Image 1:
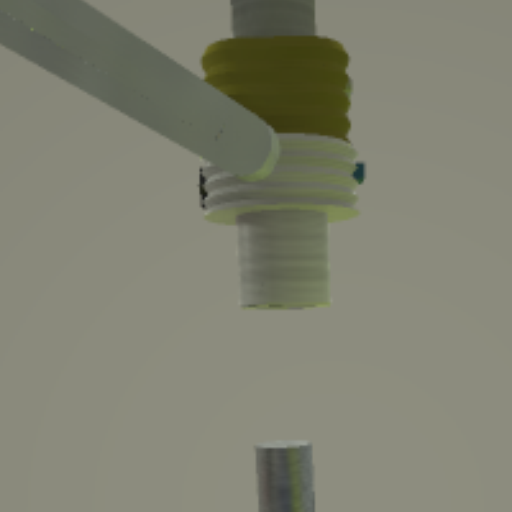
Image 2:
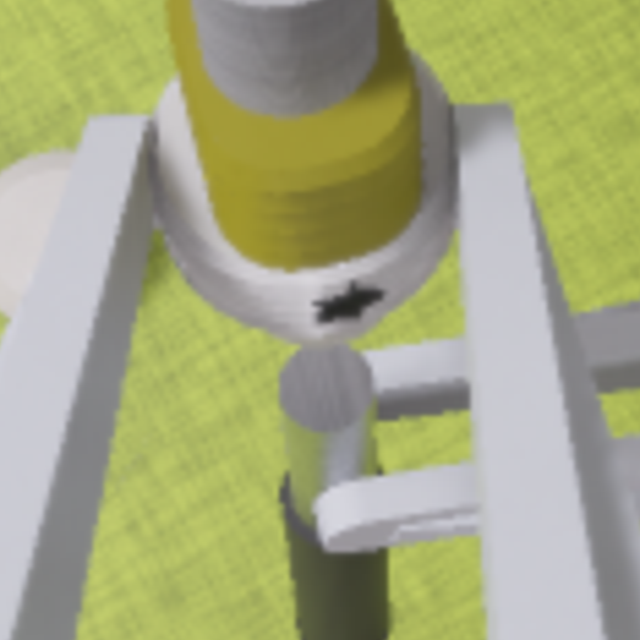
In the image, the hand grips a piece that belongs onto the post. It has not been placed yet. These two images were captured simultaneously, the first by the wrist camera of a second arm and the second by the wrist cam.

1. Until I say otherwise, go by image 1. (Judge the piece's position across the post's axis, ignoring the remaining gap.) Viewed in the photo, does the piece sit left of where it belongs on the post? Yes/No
No
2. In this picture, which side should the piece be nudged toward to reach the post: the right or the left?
It should be nudged toward the left.
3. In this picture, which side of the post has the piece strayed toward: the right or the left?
It has strayed toward the right.
